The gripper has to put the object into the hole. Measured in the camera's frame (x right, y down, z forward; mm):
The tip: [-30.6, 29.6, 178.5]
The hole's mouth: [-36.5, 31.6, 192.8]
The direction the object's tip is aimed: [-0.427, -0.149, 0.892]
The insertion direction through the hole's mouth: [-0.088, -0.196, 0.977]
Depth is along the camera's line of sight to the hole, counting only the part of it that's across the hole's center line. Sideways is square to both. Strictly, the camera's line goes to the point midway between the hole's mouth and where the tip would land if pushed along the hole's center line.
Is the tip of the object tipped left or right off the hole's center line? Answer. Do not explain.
Left

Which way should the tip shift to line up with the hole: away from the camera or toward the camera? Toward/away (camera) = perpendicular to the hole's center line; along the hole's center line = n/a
Away

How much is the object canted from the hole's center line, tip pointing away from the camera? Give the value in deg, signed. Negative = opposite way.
7

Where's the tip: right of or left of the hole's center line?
Right
